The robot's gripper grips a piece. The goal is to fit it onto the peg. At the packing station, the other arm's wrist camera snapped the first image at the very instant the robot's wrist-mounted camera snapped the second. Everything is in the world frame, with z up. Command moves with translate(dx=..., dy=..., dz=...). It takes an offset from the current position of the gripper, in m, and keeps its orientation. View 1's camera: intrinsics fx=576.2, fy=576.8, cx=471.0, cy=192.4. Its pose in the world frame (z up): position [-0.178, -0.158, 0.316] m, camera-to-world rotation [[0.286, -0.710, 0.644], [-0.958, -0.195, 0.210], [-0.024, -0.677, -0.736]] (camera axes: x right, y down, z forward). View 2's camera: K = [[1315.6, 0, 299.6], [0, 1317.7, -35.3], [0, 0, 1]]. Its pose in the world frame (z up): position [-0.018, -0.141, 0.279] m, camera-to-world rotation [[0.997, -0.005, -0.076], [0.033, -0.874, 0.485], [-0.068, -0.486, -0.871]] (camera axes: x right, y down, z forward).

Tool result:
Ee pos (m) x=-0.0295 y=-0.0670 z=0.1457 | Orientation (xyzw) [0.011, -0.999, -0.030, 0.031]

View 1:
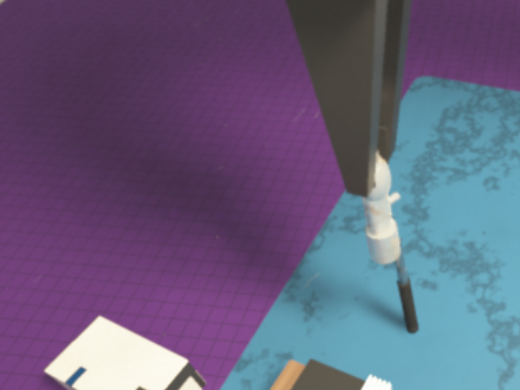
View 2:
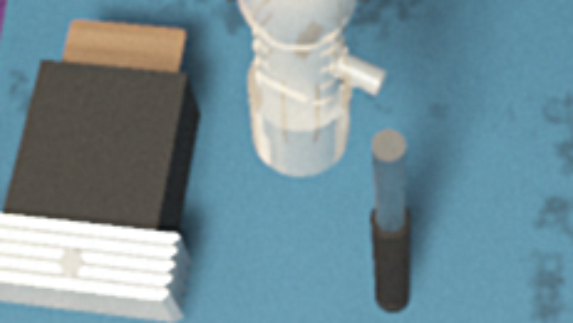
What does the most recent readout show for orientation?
[0.011, -0.999, -0.030, 0.031]
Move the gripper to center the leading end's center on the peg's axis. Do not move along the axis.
translate(dx=0.0130, dy=0.0008, dz=0.0000)
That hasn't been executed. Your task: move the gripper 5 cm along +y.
translate(dx=0.0000, dy=0.0500, dz=0.0000)
